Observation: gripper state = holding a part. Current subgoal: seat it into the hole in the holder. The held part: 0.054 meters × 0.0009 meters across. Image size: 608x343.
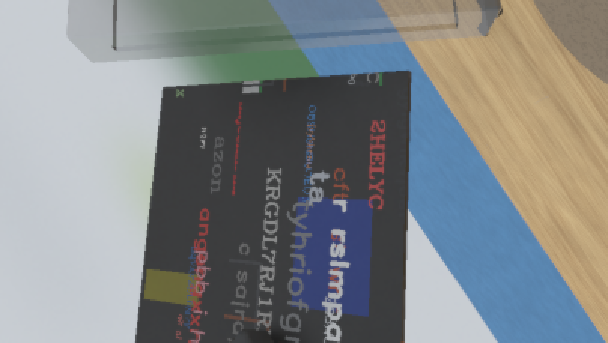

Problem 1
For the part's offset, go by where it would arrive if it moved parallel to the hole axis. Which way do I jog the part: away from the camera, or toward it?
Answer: toward
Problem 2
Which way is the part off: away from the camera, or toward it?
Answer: away
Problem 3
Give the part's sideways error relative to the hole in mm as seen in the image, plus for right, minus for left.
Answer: -2 mm
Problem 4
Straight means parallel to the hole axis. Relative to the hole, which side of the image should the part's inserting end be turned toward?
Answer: Left
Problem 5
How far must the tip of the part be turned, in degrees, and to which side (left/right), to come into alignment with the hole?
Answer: 7 degrees, left
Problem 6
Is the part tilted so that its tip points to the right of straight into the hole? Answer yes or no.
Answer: yes
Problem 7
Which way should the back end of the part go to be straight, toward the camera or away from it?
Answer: Toward the camera, by 5°.
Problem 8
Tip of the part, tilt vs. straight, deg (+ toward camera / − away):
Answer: 5°
